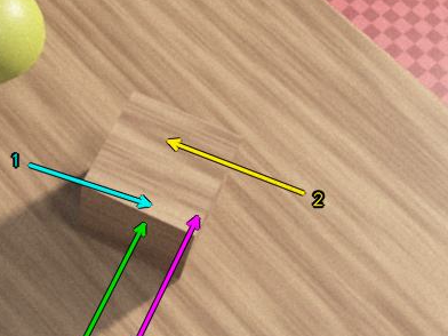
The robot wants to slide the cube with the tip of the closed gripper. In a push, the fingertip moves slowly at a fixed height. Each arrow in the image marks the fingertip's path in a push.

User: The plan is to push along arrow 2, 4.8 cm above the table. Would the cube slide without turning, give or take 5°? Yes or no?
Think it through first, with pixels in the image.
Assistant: The push goes from (303, 193) to (169, 141).
In the image, it goes mostly left.
The center of mass is at (157, 187). Projected to the push's height, it's at (162, 165).
The push's line passes above the center of mass.
Pushing left, above the center of mass, turns it counterclockwise.
Answer: No
